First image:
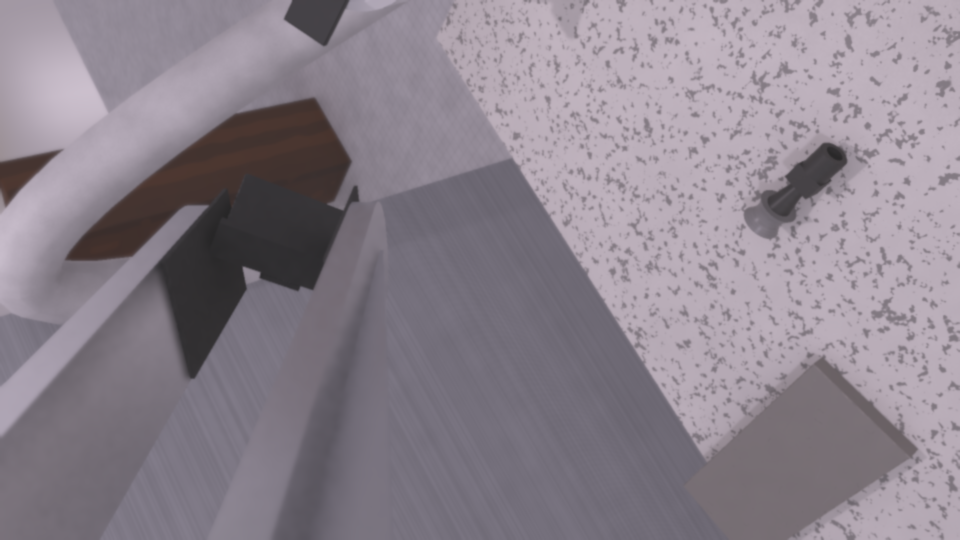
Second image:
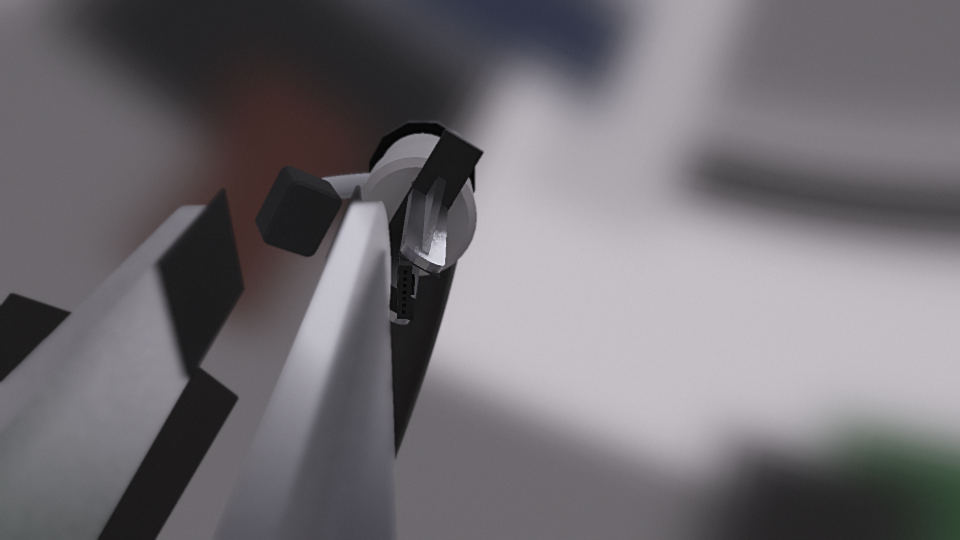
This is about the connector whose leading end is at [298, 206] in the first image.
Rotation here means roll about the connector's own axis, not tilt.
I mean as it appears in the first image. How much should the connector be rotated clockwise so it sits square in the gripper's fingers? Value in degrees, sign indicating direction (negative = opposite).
-28
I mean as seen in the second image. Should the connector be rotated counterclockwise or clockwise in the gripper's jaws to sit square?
Clockwise
